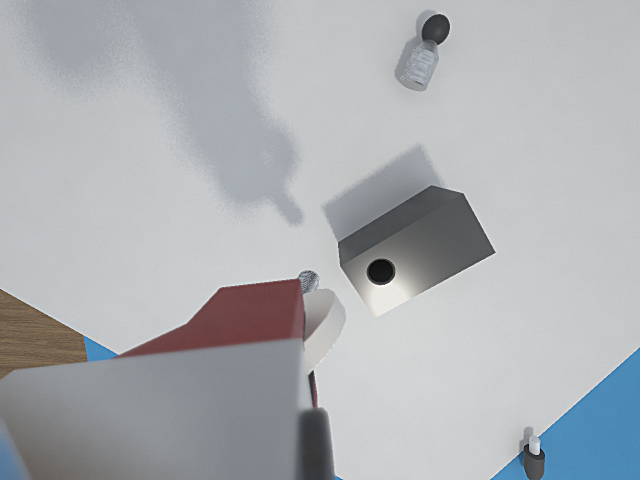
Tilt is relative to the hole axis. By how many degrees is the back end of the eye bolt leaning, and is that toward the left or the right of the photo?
8°, toward the left.
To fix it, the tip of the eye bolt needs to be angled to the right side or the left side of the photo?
It needs to be angled to the left side.
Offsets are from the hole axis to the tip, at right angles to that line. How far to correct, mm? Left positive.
-31 mm
